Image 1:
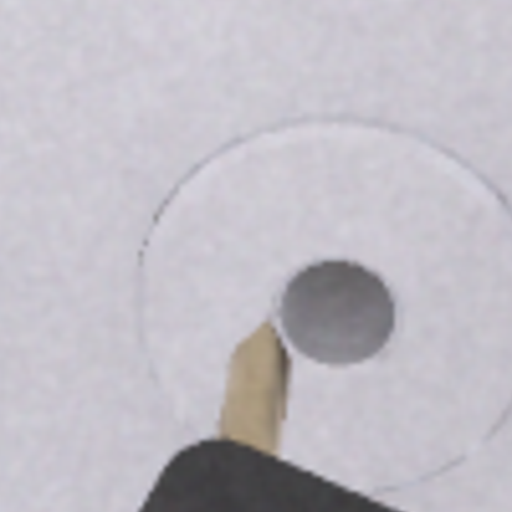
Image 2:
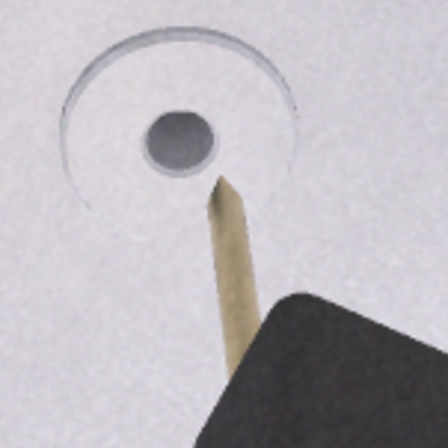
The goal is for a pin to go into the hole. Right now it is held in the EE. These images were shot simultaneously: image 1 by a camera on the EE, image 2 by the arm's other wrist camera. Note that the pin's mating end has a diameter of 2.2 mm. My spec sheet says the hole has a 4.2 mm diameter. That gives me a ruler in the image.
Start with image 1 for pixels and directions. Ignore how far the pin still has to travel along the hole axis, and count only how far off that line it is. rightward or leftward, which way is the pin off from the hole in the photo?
leftward

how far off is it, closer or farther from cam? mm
closer, 1 mm

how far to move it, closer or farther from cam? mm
farther, 1 mm

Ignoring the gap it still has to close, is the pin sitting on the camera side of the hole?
Yes
